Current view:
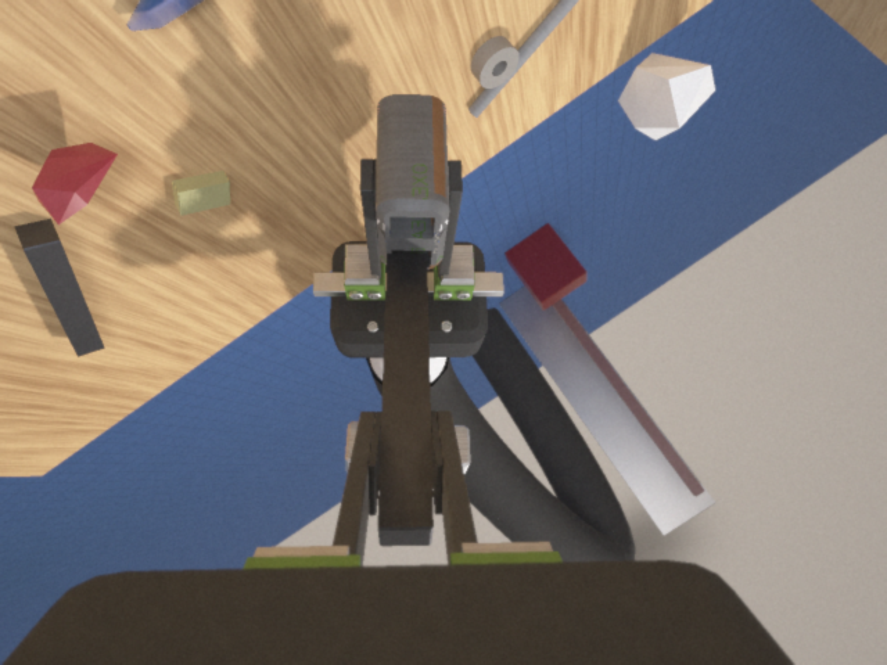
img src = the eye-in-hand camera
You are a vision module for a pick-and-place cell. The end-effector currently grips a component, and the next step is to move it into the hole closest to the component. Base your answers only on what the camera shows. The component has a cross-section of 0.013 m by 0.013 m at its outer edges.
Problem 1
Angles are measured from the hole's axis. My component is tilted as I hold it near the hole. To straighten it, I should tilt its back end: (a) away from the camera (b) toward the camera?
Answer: a
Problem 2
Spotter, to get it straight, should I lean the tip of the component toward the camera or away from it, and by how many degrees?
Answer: Toward the camera, 18.7°
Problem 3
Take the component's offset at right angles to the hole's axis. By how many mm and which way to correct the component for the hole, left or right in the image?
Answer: 1.5 mm right
